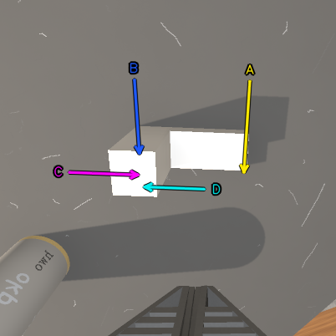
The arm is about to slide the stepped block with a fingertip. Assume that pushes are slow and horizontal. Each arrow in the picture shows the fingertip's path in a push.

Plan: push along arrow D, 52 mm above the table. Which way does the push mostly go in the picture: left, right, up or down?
left

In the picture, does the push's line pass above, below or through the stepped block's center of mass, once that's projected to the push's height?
Below it

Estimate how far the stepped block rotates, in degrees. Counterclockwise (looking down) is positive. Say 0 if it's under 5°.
-26
